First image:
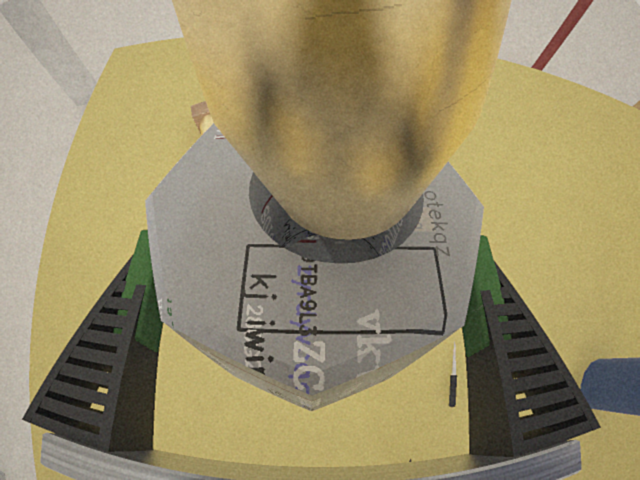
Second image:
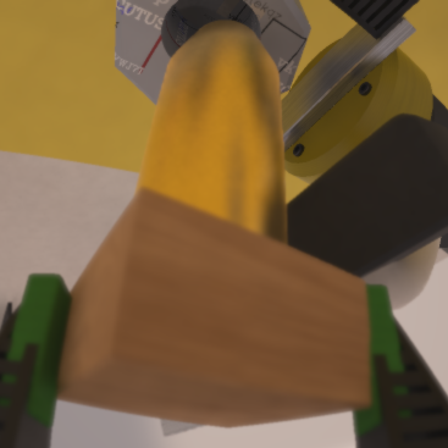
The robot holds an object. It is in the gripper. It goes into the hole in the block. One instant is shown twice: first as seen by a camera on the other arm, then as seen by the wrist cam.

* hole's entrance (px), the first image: (337, 184)
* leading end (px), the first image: (346, 180)
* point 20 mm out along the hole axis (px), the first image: (347, 77)
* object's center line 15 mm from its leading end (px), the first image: (345, 90)
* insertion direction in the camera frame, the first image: [-0.02, 0.53, 0.85]
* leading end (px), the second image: (225, 48)
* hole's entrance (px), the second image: (210, 34)
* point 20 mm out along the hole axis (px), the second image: (208, 66)
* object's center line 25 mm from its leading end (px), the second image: (220, 101)
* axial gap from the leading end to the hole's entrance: 6 mm
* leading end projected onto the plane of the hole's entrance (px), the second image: (225, 40)
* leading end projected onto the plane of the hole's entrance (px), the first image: (343, 207)
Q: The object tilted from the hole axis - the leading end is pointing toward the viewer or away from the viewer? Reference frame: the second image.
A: toward
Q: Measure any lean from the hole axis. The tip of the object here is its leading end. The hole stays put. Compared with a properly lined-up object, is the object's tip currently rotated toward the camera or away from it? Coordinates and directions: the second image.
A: The tip is rotated 5° toward the camera.
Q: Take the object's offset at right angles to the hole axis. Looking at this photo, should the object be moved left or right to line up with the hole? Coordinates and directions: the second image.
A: It should be moved left.
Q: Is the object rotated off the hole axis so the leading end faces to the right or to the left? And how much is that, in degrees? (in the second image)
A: 3° right
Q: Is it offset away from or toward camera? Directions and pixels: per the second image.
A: Away
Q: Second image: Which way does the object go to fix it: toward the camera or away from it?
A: Toward the camera, 2 mm.
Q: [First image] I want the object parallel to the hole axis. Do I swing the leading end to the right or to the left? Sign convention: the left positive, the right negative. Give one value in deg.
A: 5
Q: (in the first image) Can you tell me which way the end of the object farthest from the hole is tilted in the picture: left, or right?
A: Left
